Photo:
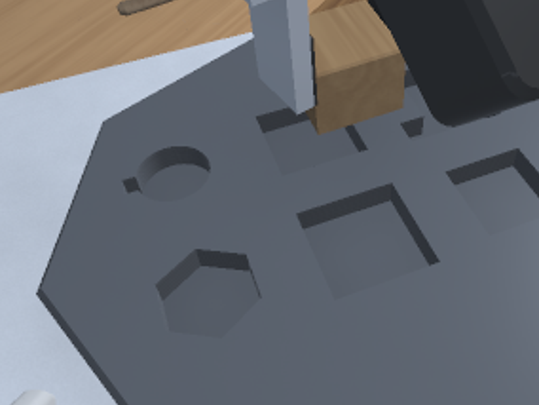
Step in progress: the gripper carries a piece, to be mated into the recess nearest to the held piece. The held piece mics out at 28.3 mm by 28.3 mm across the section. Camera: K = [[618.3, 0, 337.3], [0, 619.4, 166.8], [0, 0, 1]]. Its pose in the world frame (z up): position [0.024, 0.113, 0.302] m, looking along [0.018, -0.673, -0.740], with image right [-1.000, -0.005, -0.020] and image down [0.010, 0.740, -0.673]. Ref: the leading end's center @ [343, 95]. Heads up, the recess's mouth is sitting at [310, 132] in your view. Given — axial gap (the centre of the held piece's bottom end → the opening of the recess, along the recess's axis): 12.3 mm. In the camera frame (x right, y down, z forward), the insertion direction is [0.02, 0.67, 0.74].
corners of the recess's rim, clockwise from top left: [255, 116], [334, 94], [368, 149], [282, 175]
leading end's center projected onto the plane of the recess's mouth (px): [344, 123]
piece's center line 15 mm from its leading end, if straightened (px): [343, 57]
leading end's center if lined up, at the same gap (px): [308, 104]
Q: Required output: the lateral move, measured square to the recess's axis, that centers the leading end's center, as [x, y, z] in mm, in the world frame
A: [11.4, 4.3, 0.0]
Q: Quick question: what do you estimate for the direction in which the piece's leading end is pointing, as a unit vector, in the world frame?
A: [-0.03, -0.01, -1.00]
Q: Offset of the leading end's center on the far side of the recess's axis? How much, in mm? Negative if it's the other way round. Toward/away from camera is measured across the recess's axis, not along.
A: +3.8
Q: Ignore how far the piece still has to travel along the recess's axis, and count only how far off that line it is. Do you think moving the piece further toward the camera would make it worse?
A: No
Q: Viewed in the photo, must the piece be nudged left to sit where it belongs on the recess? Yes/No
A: Yes
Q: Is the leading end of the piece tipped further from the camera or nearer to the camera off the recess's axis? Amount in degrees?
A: 0 deg
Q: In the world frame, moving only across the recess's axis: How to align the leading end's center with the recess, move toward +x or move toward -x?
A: +x
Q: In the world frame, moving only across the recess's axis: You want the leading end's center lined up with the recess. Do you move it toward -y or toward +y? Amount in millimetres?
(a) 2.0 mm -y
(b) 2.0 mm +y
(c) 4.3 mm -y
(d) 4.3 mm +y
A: d
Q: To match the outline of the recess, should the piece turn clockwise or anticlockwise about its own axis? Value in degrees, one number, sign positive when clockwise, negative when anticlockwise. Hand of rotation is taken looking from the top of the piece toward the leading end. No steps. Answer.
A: 0
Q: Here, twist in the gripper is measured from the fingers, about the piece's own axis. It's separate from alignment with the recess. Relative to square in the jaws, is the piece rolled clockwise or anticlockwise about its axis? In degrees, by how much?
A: 14 deg clockwise
